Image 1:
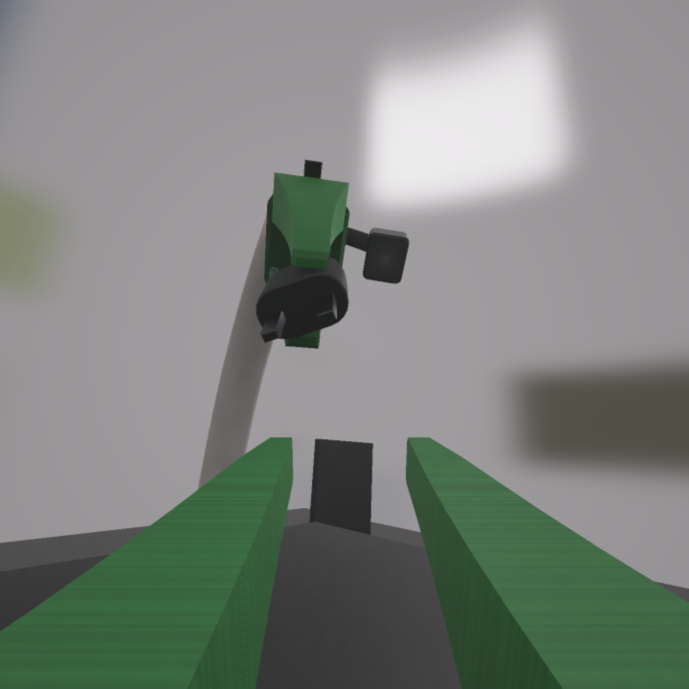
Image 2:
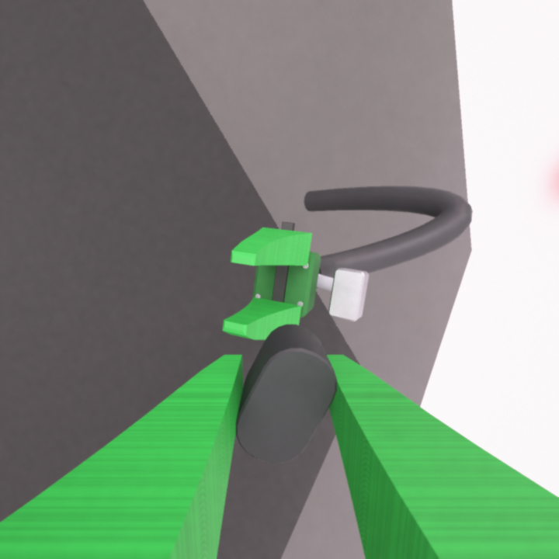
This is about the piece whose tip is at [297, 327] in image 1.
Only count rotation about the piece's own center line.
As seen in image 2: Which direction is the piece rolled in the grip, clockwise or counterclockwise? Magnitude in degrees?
clockwise, 27°

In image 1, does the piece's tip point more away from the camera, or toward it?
toward
